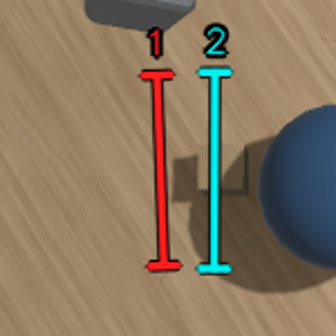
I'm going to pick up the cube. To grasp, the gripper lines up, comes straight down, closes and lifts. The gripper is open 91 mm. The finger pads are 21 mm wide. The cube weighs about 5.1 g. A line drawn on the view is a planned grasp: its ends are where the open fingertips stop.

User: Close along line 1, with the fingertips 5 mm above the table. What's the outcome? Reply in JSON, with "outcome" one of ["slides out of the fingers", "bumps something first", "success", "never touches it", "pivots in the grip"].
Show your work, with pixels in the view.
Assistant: Open fingertips: (157, 75) and (163, 265)
Way in: clear.
Between the pads: nothing. They close 9 mm to the side of it.
Answer: {"outcome": "never touches it"}
